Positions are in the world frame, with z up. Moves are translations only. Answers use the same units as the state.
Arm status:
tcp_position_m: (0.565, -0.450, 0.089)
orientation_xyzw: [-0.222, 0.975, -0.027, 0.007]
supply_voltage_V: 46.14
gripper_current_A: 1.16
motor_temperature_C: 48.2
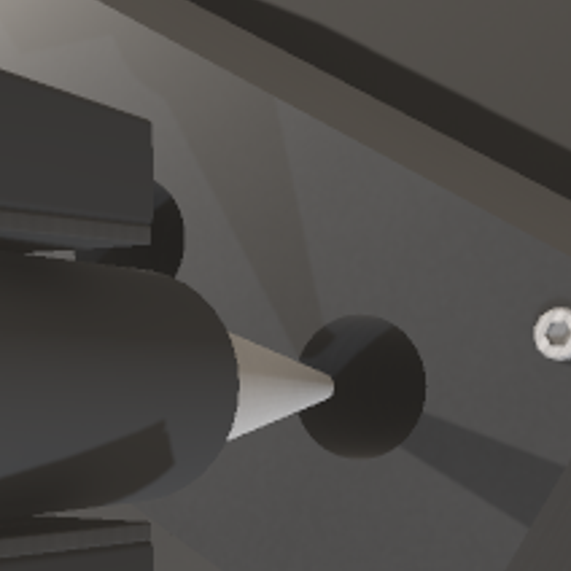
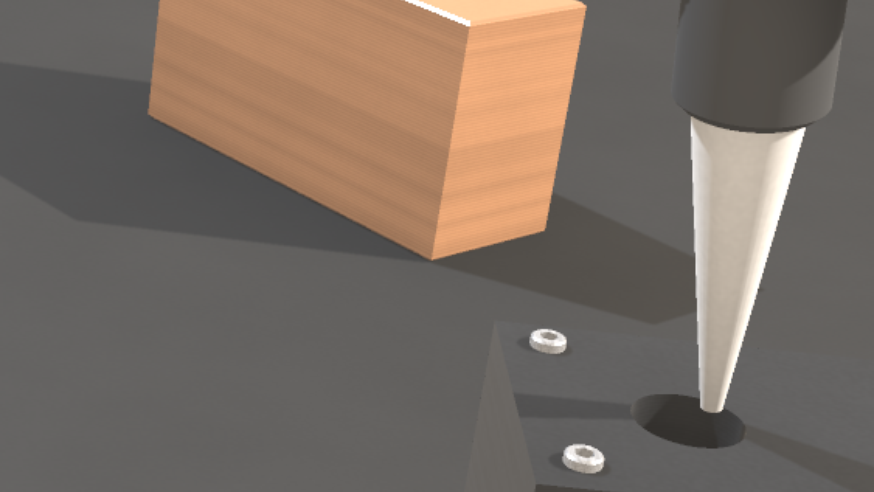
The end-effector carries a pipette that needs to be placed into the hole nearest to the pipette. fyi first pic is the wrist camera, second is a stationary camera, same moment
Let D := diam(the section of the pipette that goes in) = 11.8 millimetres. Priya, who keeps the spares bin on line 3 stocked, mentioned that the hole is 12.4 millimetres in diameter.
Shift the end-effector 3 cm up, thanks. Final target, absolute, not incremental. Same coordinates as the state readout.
(0.565, -0.450, 0.119)
